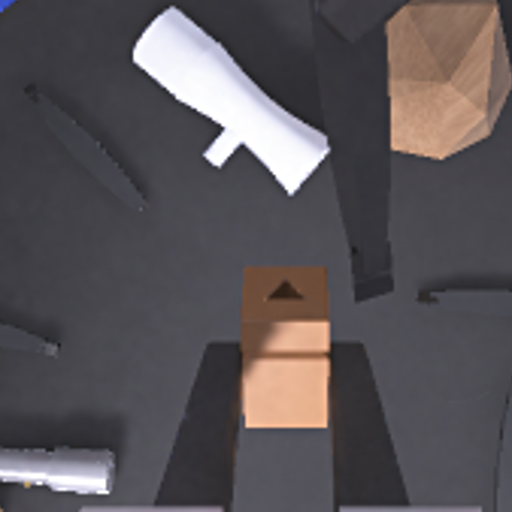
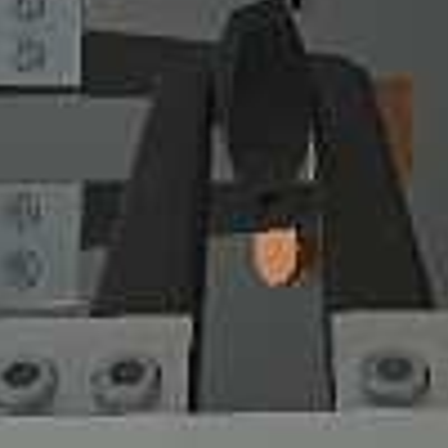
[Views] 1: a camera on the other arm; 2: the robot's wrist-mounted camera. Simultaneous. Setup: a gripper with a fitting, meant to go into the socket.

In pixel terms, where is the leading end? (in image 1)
[369, 291]
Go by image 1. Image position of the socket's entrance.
[285, 291]
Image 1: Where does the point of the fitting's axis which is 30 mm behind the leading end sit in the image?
[352, 86]
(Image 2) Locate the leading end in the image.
[265, 196]
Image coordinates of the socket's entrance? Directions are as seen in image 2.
[362, 124]
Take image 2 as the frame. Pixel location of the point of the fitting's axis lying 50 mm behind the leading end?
[263, 73]
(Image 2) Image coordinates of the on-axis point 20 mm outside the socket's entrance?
[370, 94]
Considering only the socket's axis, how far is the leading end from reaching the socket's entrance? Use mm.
11 mm
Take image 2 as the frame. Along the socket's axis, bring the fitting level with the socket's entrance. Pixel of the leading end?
[266, 207]
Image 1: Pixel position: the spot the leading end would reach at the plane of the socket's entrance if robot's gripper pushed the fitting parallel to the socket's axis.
[366, 351]
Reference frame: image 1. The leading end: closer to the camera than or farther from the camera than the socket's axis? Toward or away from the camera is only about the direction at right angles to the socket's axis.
closer
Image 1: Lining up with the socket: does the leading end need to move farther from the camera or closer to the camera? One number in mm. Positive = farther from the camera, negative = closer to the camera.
14
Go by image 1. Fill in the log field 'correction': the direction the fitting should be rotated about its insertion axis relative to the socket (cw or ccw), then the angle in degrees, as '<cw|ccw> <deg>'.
cw 20
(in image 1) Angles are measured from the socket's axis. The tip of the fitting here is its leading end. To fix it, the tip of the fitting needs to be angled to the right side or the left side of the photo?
It needs to be angled to the left side.
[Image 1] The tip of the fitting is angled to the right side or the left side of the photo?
It is angled to the right side.
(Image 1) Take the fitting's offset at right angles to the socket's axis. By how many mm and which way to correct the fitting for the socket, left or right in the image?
12 mm left
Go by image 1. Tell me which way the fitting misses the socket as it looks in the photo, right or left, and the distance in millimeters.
Right, 12 millimeters
